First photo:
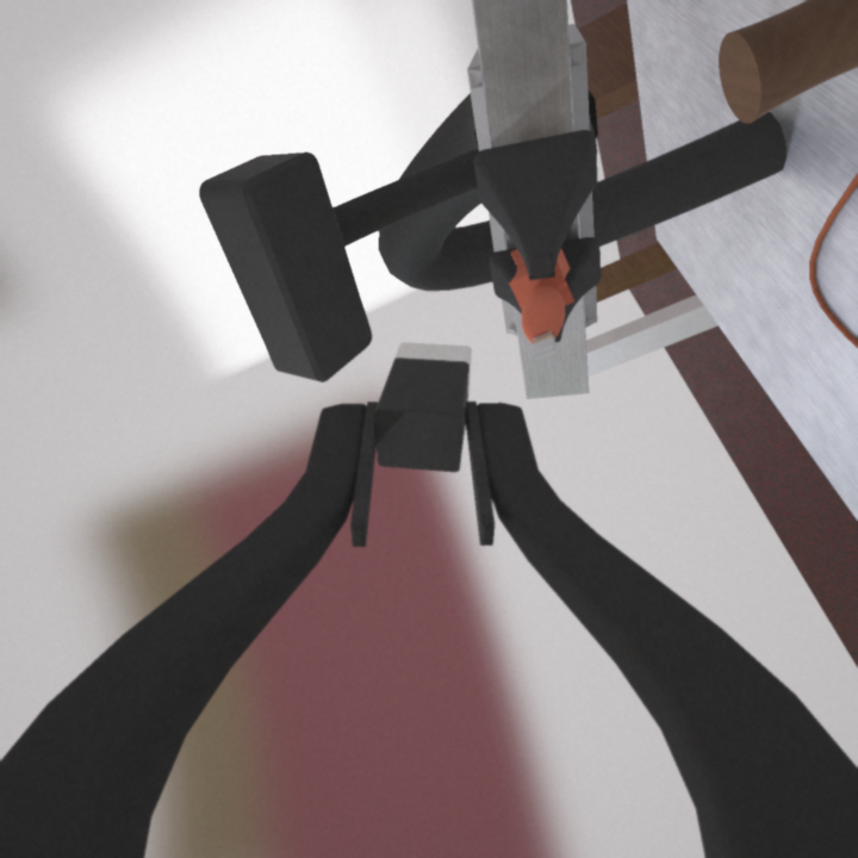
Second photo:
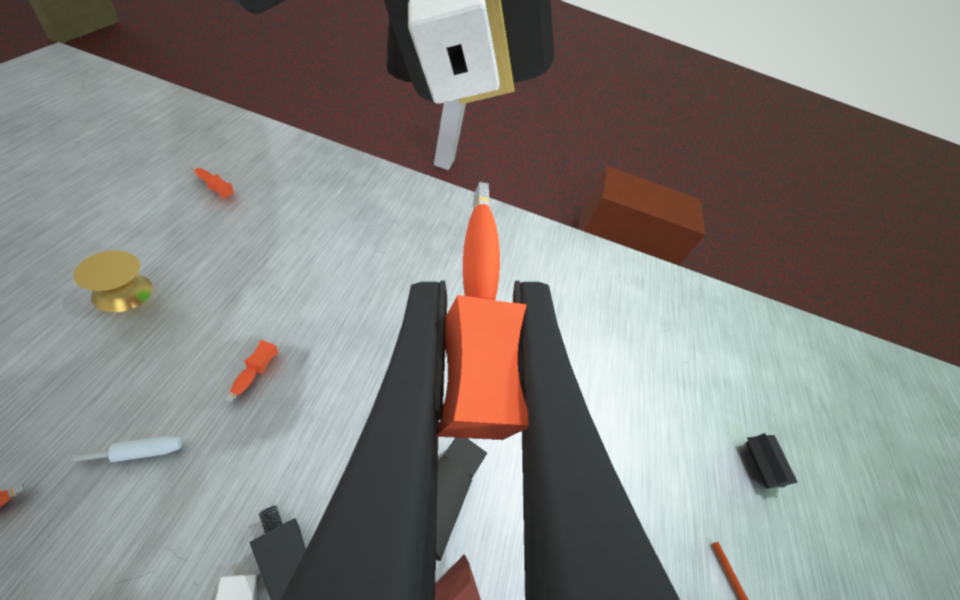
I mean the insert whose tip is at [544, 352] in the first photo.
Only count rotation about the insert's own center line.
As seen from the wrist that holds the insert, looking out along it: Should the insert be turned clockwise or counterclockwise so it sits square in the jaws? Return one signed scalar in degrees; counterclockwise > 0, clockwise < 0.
17

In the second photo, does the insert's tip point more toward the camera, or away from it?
away
